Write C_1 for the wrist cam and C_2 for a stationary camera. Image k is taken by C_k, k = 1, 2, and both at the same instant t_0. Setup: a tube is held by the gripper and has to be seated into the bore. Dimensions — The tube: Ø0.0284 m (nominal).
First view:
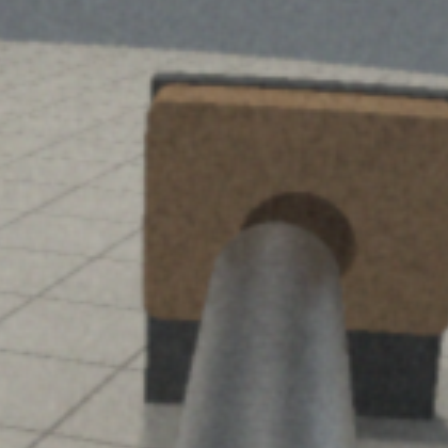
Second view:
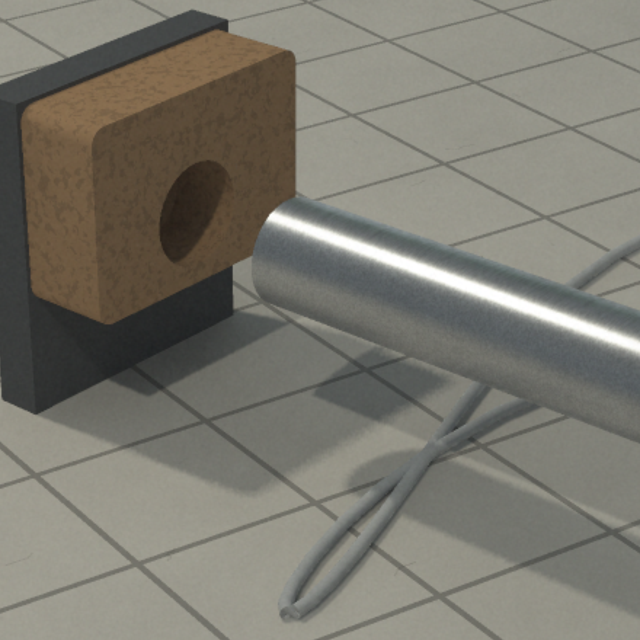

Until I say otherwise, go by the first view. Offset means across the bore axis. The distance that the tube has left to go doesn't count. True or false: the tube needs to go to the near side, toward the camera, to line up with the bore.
False
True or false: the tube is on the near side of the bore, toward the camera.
True
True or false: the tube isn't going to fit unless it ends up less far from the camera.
False
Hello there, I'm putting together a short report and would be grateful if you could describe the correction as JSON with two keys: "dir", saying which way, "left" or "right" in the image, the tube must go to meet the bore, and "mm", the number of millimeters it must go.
{"dir": "right", "mm": 4.6}
